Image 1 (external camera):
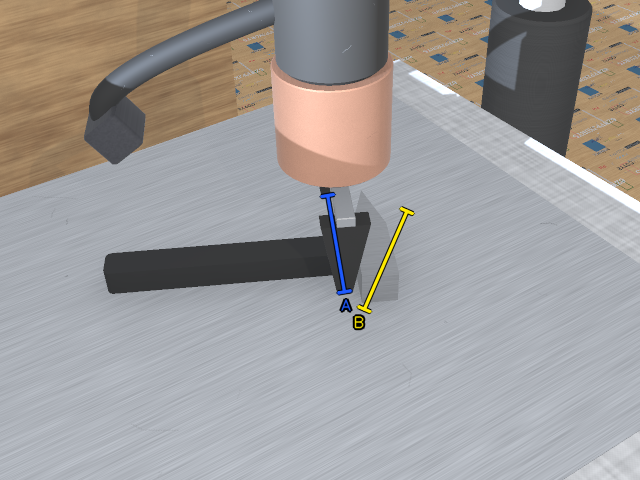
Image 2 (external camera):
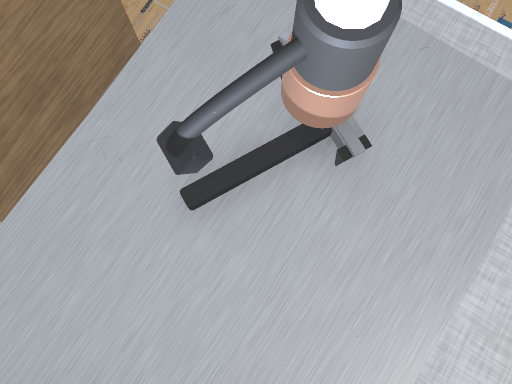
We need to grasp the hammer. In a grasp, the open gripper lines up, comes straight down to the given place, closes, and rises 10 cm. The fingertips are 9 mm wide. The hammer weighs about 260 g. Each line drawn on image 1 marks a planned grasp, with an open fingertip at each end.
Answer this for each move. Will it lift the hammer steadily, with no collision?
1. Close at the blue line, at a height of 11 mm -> Yes.
